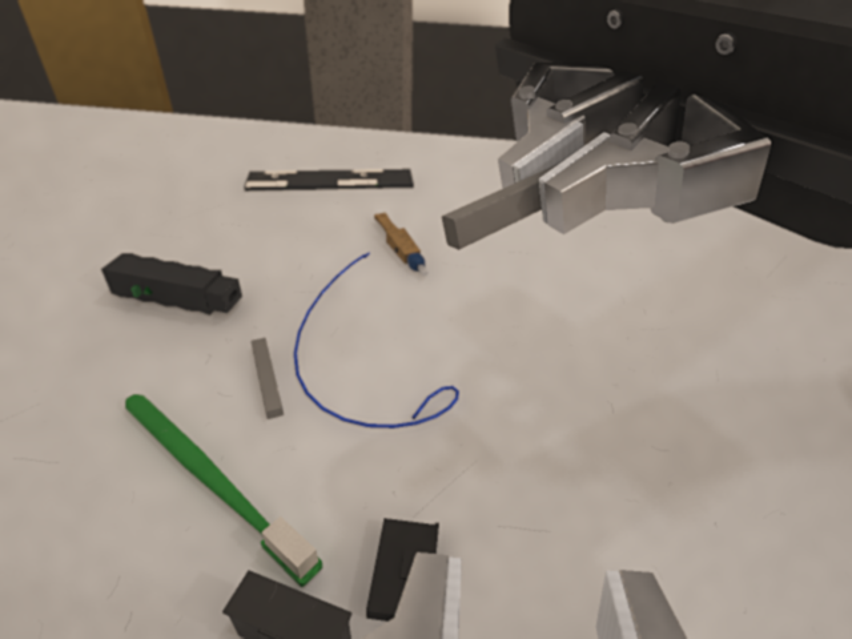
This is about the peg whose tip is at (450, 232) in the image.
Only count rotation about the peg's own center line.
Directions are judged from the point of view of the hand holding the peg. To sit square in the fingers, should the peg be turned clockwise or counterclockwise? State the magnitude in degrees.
Counterclockwise, 14°
